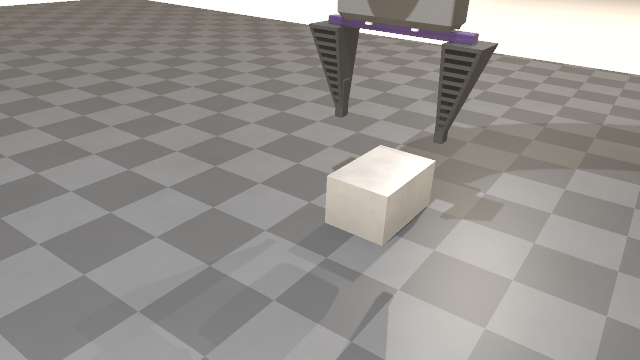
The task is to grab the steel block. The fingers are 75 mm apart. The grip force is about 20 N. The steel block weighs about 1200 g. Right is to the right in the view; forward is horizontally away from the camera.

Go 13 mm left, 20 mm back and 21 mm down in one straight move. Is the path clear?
Yes.
